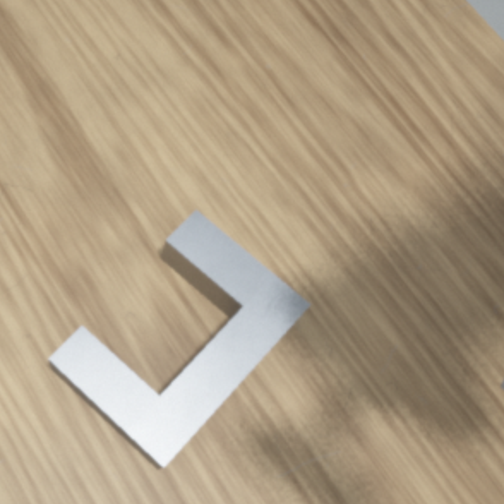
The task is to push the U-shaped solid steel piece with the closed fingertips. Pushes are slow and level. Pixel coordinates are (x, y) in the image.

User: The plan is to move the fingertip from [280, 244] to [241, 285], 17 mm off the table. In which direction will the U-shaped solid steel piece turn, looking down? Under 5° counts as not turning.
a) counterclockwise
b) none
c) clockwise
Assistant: b
